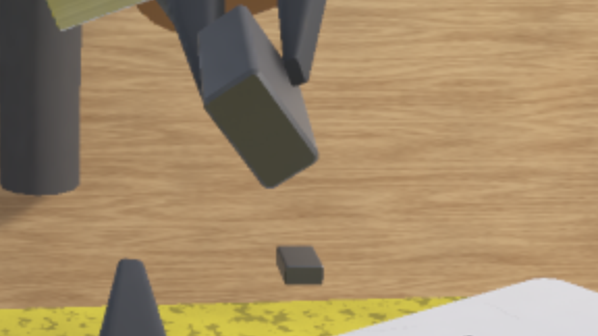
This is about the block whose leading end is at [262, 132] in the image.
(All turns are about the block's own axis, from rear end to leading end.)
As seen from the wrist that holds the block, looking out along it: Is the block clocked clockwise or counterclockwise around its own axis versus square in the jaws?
Clockwise
